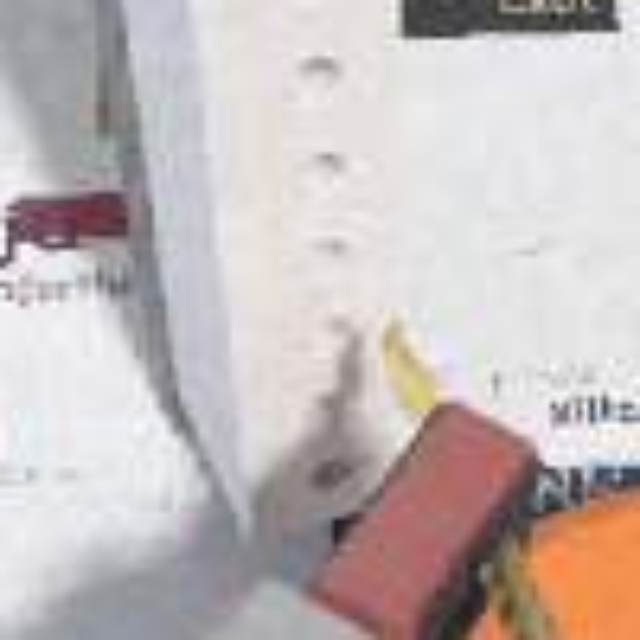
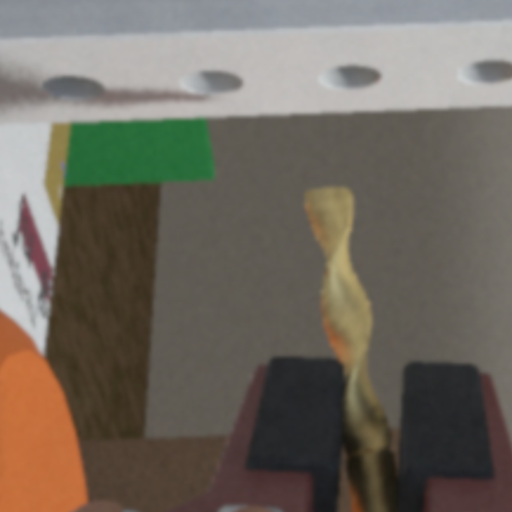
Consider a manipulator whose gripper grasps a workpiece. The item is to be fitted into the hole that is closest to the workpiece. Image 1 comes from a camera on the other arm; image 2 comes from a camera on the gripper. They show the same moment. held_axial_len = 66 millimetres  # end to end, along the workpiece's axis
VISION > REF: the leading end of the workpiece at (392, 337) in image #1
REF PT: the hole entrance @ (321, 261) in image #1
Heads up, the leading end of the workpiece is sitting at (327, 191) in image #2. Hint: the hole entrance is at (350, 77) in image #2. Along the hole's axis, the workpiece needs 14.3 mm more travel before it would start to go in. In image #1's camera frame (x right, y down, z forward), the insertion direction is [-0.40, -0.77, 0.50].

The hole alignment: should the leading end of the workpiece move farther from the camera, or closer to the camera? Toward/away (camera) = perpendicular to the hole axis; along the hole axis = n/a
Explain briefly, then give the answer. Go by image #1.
Image #1: leading end at (392, 337), hole at (321, 261)
Image #2: leading end at (327, 191), hole at (350, 77)
Let g be the gap along the axis, d the offset away from image #1's camera, and s the offset to the right in image #1
s ≈ 3.7 mm
In image #1 it looks 14.4 mm out along the axis: 0.81 g + 0.59 d = 14.4
In image #2 it looks -3.7 mm across the axis (right is positive): -0.96 d + 0.28 s = -3.7
Solving: g = 14.2 mm, d = 4.9 mm
Answer: closer
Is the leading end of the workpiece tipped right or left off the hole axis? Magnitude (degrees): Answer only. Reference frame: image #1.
3° right
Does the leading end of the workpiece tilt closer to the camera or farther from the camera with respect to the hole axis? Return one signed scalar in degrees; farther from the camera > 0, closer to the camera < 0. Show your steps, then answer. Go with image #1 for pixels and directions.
Leading end at (392, 337)
50 mm back along its center line: (514, 594)
If it were straight, that would be at (542, 608)
The difference has a component of 22.3 px closer to the camera
At about 3.33 px/mm, that's 22.3 / 3.33 = 6.7 mm
Its tail end leans asin(6.7 / 50) = 8° that way, so its leading end points farther from the camera
Answer: +8
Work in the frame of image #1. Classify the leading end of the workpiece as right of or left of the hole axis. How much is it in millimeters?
3.7 mm right
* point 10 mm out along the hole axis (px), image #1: (348, 311)
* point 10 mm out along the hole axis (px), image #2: (353, 148)
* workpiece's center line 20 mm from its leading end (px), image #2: (349, 331)
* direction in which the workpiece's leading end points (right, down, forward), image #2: [-0.15, -0.95, 0.28]
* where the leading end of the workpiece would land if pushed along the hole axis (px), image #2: (324, 92)
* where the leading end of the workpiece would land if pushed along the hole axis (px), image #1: (353, 267)
